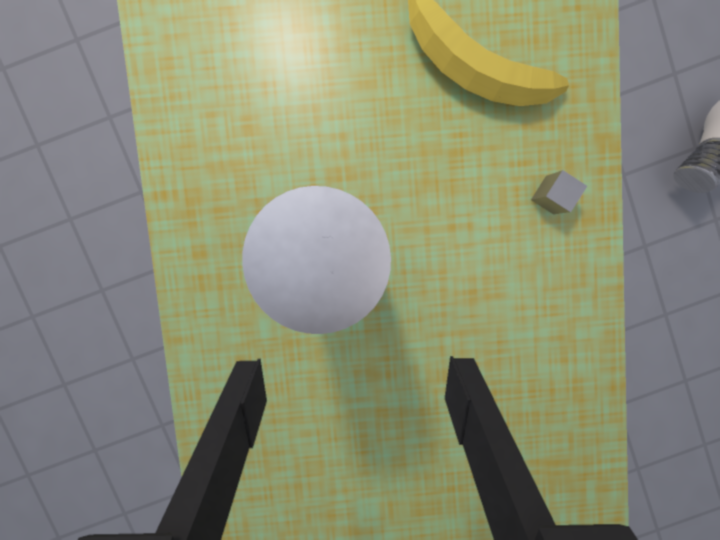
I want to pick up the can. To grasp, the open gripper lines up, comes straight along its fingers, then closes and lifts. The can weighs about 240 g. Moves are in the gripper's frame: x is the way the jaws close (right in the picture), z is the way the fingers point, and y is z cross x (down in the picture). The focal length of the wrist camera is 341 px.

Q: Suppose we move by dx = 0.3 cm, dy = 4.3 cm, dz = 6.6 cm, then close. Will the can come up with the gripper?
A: No

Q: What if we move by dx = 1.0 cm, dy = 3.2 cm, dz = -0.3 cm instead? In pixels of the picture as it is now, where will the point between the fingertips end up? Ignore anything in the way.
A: (383, 452)

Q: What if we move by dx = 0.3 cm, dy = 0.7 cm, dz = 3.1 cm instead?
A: (363, 341)
